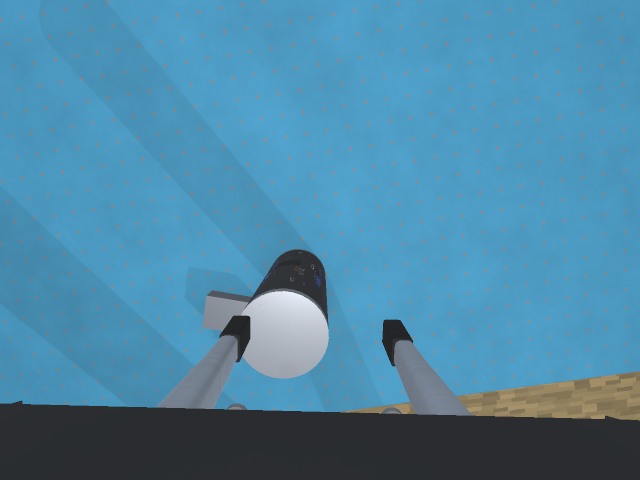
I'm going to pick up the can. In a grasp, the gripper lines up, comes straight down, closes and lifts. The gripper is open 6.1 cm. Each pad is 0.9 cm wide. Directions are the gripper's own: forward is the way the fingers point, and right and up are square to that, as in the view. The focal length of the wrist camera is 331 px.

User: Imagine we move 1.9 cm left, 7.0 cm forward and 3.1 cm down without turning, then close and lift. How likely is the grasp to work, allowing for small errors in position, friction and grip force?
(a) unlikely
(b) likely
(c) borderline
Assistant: b
